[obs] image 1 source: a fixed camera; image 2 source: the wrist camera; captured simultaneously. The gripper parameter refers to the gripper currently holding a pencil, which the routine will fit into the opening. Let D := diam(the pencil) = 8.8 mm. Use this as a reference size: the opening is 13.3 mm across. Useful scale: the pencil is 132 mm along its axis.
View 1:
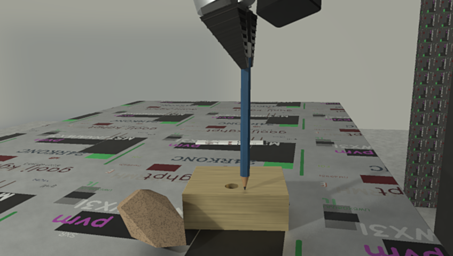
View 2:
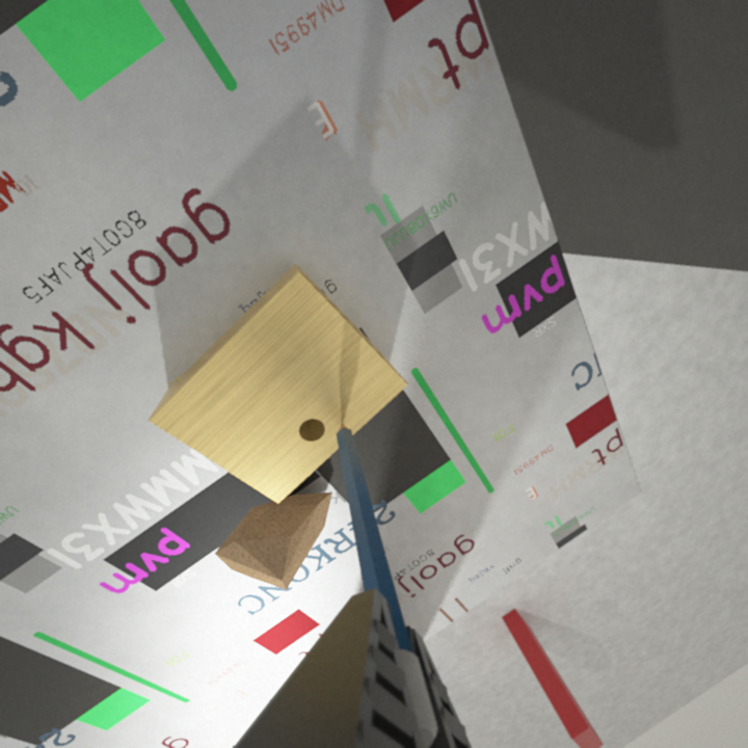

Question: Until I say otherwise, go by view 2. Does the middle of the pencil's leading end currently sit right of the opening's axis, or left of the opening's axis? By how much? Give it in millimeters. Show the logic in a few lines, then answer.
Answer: Leading end at [342, 424], opening at [312, 430]
Gap along the axis ≈ 0.2 mm
Pushed straight in, it lands at [342, 424]
Its miss has a component of 30.5 px right
Scale that way ≈ 1.98 px/mm
Offset = 30.5 / 1.98 = 15.4 mm
Answer: 15.4 mm right

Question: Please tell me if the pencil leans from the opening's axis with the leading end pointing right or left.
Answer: Right

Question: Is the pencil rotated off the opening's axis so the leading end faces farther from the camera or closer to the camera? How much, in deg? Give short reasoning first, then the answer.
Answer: If it were straight, the pencil would be seen about 31° from end-on
It's seen about 25° from end-on
Its back end leans 31 - 25 = 6° closer to the camera, so its leading end points farther from the camera
Answer: 6° farther

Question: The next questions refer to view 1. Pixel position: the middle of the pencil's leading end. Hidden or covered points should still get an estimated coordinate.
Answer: [244, 189]

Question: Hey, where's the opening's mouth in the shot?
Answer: [231, 186]

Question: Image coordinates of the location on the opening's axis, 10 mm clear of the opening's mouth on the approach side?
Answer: [231, 176]

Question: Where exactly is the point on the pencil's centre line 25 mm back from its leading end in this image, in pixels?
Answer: [245, 162]

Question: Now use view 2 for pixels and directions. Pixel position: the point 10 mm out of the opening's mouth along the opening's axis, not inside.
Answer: [314, 440]

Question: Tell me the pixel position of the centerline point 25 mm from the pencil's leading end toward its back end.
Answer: [347, 447]

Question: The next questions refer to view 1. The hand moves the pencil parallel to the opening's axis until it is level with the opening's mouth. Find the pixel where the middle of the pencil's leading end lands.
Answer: [244, 189]
